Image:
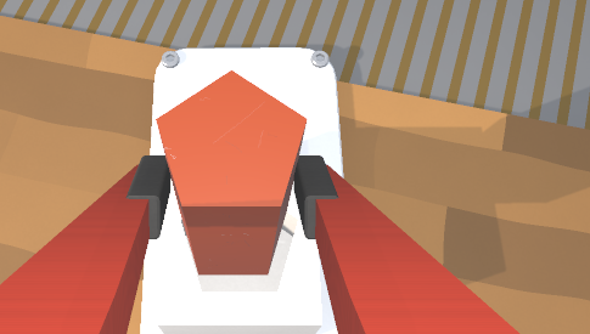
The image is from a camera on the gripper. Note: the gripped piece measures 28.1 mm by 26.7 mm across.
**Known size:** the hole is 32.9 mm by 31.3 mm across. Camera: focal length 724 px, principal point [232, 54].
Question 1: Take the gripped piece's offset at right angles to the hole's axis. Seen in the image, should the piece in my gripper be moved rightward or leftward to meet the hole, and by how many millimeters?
Rightward, 1.6 mm
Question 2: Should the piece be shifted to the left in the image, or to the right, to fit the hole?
It should be shifted to the right.
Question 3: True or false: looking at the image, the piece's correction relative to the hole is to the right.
True
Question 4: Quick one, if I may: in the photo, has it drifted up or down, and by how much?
Down, 0.7 mm
